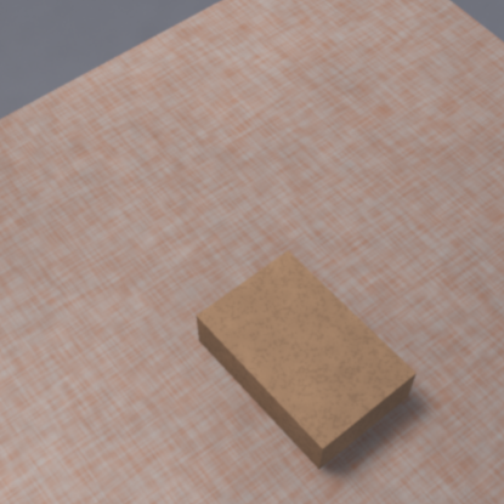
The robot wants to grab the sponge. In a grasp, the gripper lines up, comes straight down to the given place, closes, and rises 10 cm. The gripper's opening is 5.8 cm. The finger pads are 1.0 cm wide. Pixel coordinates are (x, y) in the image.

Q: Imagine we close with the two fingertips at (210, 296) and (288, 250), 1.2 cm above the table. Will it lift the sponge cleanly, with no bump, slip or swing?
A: No
